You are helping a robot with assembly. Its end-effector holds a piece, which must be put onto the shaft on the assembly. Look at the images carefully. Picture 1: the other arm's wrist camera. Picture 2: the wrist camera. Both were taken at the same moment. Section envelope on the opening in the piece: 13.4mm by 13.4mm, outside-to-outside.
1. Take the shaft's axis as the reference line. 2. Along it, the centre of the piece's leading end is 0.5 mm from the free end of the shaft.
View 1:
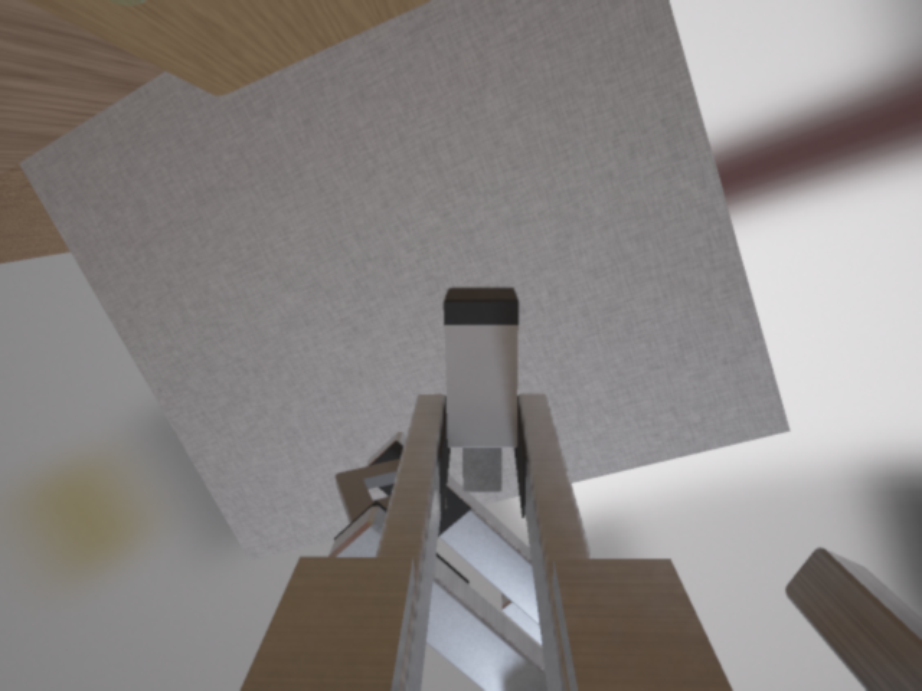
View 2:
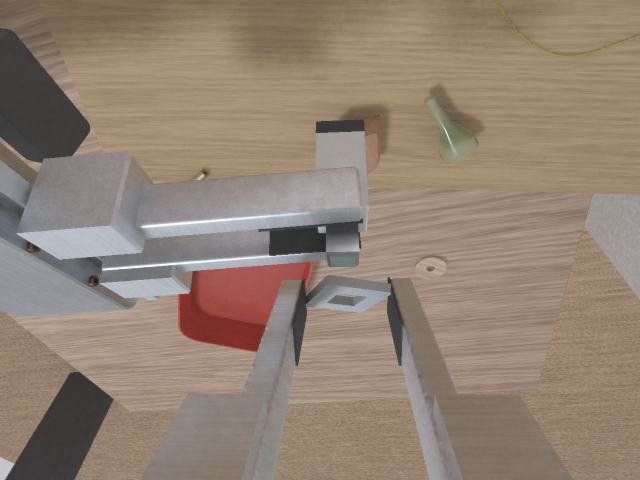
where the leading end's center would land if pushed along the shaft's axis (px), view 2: [346, 289]
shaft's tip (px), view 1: [482, 484]
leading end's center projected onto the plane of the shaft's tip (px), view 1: [388, 482]
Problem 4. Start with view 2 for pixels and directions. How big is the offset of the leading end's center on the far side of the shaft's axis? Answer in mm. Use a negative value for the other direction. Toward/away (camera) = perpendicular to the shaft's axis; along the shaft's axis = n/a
+30
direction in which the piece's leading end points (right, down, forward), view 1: [-0.03, -0.96, -0.29]
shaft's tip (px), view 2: [342, 262]
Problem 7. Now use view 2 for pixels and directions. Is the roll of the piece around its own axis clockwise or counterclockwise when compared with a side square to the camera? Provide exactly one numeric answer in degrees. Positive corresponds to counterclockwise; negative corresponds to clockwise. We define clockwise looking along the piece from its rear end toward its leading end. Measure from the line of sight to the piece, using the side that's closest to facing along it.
-25
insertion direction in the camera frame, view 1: [-0.02, -0.96, -0.28]
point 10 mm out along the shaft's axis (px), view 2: [343, 287]
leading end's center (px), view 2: [346, 290]
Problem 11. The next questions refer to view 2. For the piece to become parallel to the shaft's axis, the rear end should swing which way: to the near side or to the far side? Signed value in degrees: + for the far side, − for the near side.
+1
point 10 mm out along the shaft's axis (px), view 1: [482, 512]
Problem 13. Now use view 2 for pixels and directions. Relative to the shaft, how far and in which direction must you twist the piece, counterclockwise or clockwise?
Twist it 25° counterclockwise.
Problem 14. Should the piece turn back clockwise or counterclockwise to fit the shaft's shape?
counterclockwise
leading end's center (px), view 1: [388, 484]
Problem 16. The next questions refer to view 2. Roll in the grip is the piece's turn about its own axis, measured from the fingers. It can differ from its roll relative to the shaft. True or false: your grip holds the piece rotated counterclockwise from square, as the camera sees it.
False
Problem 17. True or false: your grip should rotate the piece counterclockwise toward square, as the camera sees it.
True
